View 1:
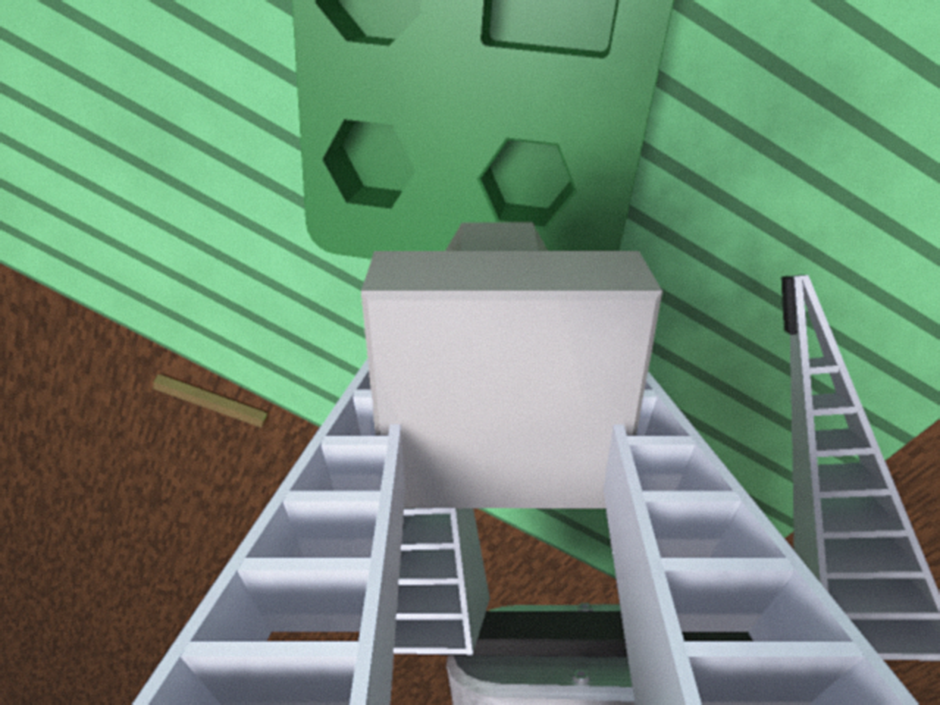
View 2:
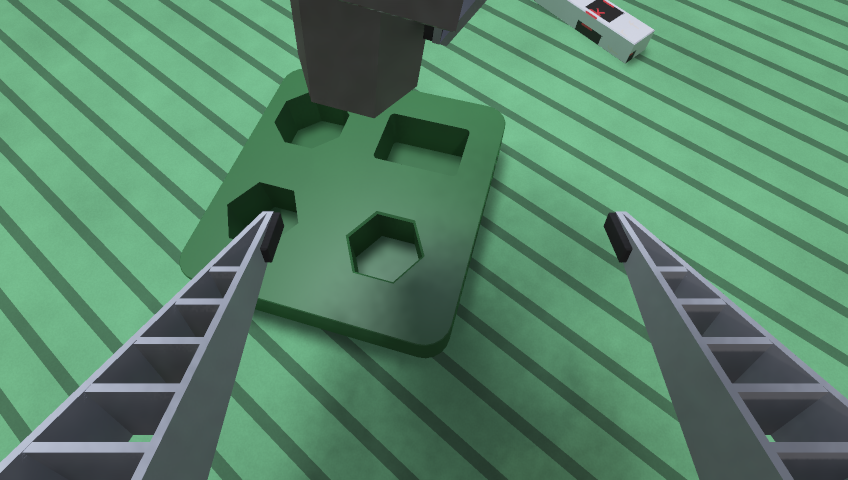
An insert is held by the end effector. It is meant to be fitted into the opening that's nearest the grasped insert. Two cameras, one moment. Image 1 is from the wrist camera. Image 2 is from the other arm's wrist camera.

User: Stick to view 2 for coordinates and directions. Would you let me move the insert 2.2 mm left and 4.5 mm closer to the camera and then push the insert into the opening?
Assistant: No. Swing the insert's tail end 8° left and 4° farther from the camera, pivoting on its leading end. Turn it 5° clockwise, as seen from its tail end. Then make that move, and slide it straight in.
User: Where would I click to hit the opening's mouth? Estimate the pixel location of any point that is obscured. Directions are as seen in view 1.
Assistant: [526, 185]
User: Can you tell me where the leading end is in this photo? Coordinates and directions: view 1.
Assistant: [495, 275]
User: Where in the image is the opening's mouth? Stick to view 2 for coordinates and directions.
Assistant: [384, 245]
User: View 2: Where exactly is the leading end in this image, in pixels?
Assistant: [357, 73]
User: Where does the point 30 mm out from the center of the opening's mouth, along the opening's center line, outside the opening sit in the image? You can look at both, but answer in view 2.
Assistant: [377, 211]
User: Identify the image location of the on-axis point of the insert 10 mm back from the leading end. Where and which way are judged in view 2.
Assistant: [358, 41]
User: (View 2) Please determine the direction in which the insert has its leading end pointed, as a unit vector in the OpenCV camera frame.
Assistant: [-0.14, 0.40, 0.90]
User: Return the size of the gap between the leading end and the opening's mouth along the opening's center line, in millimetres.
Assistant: 91.1
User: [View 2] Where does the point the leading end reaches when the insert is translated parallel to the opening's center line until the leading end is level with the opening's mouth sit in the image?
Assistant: [387, 235]
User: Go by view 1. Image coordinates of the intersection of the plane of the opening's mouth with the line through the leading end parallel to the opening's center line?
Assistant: [527, 171]
